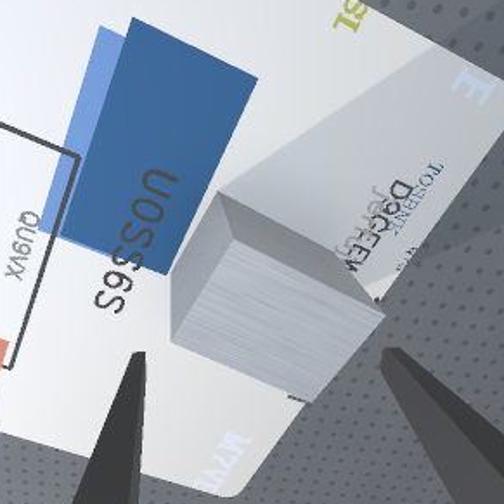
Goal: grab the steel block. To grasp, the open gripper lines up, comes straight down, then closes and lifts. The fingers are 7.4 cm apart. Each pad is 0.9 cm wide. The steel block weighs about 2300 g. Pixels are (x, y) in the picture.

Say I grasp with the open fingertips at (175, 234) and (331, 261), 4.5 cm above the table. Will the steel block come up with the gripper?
No
